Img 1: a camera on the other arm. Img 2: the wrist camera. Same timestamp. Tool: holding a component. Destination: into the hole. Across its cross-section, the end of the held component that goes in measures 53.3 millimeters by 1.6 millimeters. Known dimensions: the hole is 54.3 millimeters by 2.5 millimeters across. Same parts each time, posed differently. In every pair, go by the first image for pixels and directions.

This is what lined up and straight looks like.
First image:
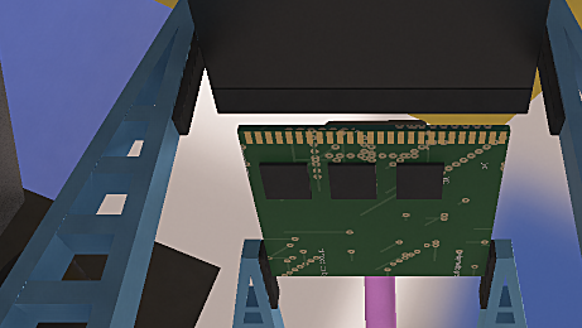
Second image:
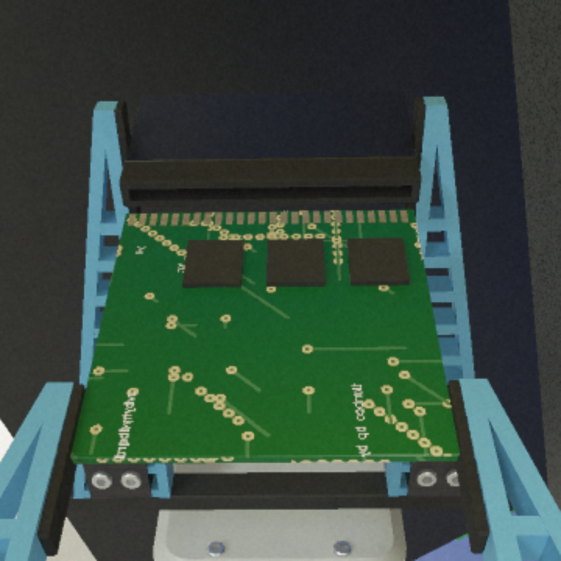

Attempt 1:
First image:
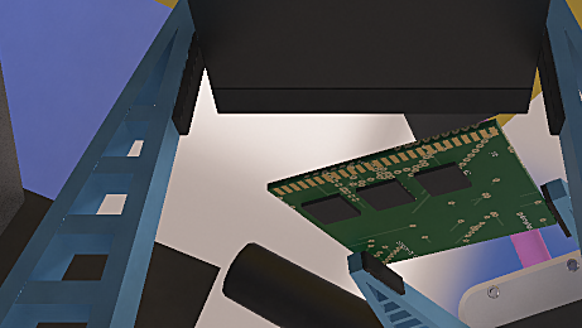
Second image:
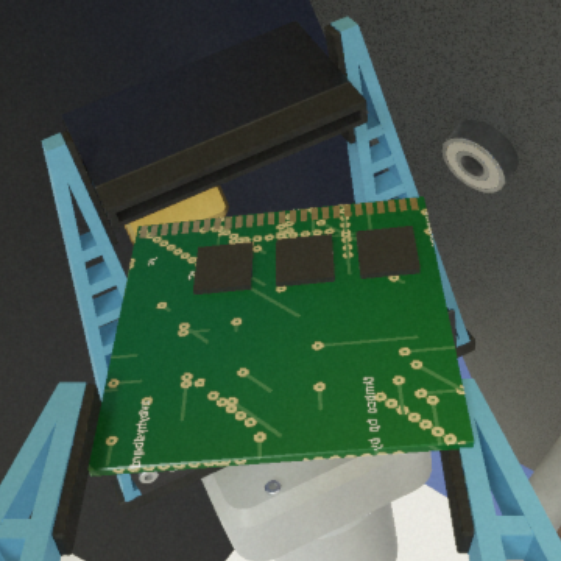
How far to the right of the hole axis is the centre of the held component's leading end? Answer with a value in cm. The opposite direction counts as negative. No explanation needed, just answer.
0.0
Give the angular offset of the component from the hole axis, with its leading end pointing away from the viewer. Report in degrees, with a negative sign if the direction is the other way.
-9
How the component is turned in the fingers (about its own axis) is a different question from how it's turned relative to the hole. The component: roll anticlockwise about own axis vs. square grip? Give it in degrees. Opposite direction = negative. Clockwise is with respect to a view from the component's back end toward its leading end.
6
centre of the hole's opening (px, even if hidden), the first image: x=373, y=103

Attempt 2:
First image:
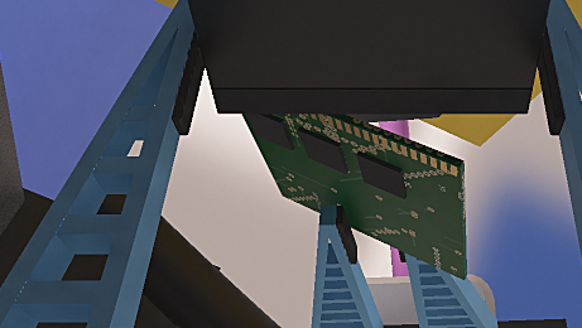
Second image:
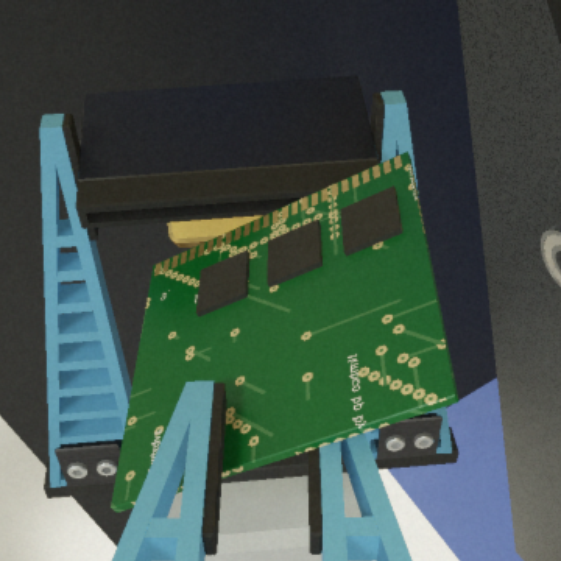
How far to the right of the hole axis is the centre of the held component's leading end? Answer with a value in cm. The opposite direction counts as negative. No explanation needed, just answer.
-0.8
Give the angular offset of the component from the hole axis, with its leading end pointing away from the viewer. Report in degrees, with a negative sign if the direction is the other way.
-8
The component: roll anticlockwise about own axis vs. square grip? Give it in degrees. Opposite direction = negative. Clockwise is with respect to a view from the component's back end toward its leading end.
27
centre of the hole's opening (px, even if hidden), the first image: x=373, y=103

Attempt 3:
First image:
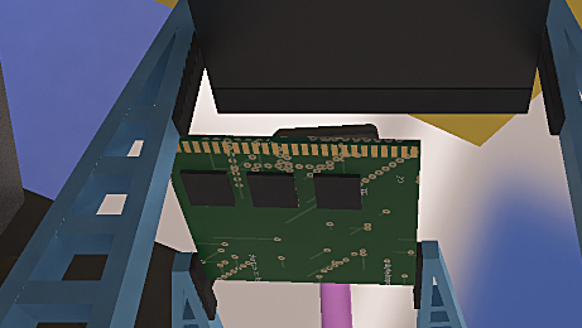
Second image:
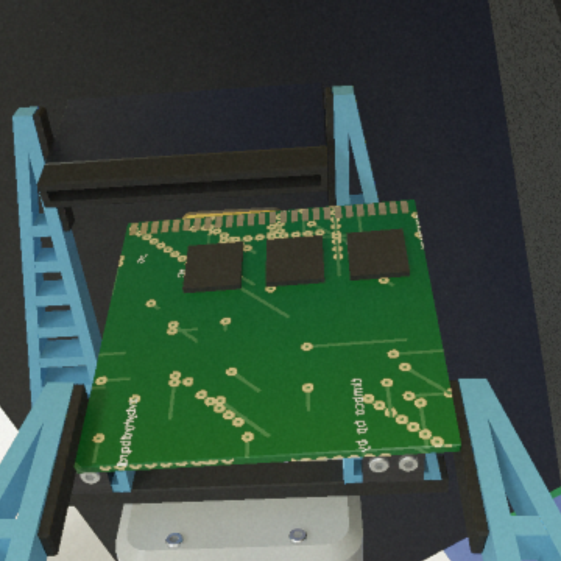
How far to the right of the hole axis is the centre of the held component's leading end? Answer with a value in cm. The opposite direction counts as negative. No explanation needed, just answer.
-1.7
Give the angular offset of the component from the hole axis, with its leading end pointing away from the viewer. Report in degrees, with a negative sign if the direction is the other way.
0
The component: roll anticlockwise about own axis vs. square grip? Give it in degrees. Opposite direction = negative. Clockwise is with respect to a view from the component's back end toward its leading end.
5
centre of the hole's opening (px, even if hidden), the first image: x=373, y=103

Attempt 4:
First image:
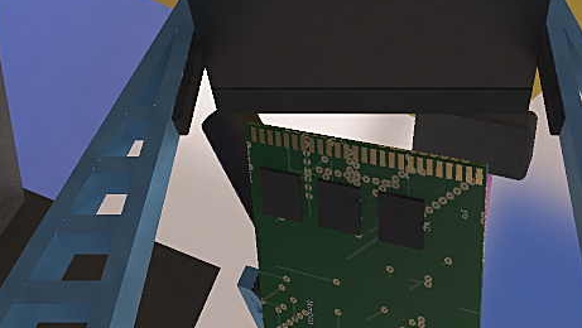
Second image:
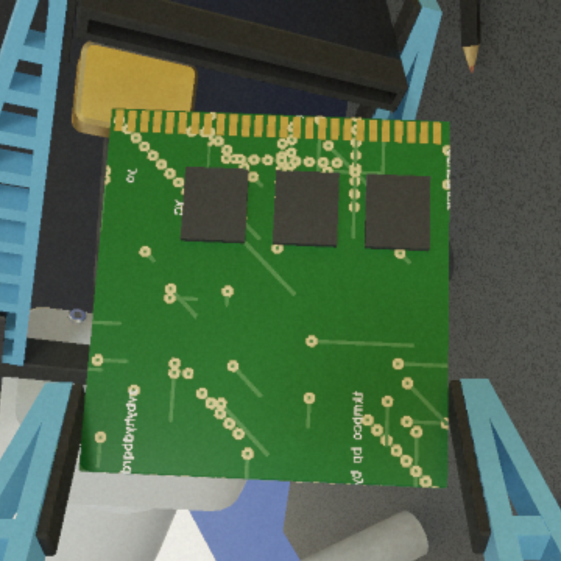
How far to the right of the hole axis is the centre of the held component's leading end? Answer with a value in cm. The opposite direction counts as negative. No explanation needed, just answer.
-0.3
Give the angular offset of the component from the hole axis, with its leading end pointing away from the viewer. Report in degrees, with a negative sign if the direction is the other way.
21
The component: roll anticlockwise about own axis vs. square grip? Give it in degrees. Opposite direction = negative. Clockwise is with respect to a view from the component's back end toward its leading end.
-1
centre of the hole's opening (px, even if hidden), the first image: x=373, y=103

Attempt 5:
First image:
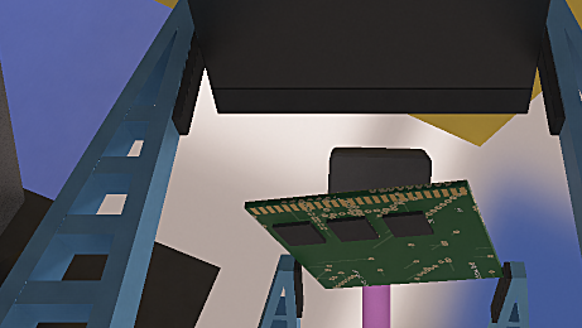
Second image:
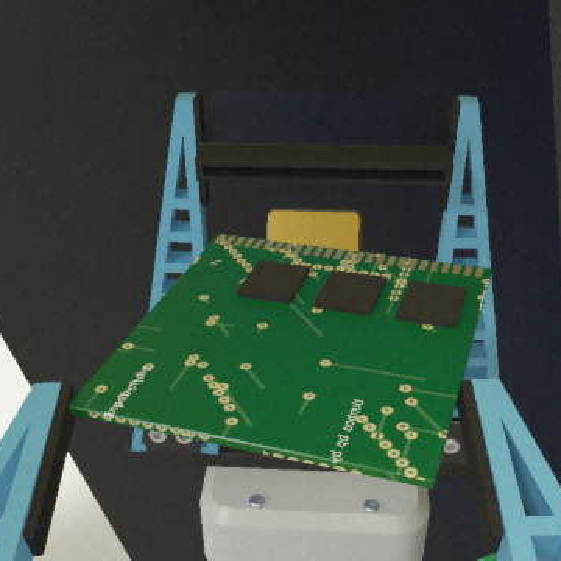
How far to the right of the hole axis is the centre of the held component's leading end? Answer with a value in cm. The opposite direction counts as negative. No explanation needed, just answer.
-0.5
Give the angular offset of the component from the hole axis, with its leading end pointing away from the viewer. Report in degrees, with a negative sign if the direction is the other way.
-6
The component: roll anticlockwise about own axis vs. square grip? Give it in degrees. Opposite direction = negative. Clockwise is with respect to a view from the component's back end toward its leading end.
1
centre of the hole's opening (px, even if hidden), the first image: x=373, y=103
